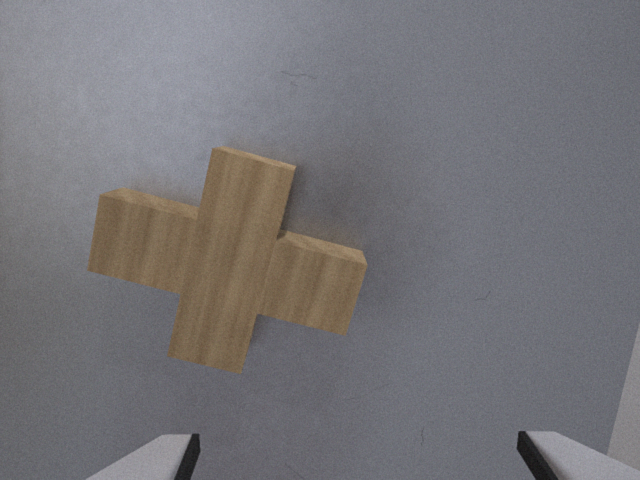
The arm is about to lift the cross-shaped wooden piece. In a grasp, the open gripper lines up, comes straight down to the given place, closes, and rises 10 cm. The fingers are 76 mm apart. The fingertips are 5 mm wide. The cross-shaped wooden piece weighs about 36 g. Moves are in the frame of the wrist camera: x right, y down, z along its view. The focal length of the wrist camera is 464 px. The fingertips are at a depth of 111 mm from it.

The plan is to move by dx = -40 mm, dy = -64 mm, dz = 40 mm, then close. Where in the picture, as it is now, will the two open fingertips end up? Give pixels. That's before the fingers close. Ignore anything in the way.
(109, 190) and (343, 189)

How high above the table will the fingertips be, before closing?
9 mm

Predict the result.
It's held firmly, and lifts cleanly.

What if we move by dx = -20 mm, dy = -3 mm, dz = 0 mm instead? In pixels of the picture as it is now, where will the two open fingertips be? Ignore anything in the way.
(117, 430) and (434, 427)

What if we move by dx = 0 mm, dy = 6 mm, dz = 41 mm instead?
(232, 404) and (463, 402)

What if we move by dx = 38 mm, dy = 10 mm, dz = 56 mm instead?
(346, 402) and (557, 400)
